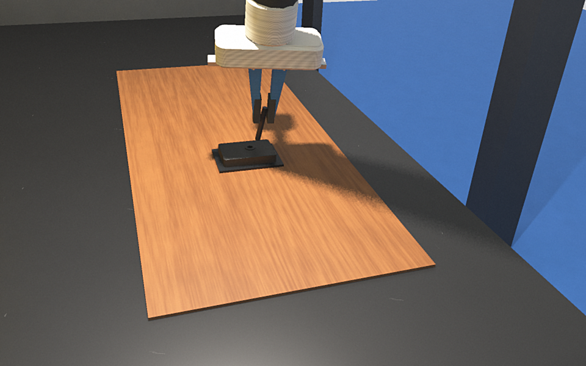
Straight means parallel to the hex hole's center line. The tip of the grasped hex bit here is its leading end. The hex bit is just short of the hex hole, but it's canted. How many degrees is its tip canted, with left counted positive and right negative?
+11°

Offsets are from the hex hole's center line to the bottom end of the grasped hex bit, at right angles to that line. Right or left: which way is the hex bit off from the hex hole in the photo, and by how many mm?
Right, 9.2 mm

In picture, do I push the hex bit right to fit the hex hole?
No
